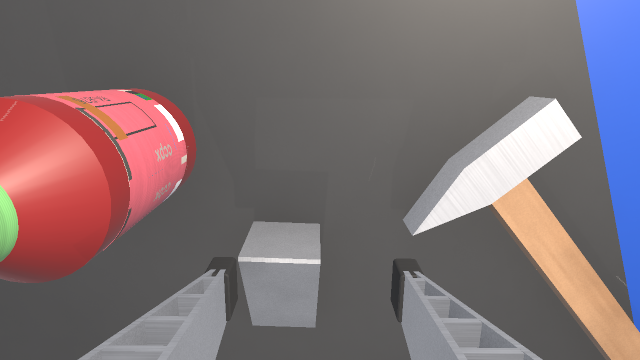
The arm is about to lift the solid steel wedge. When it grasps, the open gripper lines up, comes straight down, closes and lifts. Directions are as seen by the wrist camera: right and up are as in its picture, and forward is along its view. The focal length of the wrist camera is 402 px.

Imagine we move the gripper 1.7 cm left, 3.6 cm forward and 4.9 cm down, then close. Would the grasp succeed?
No.
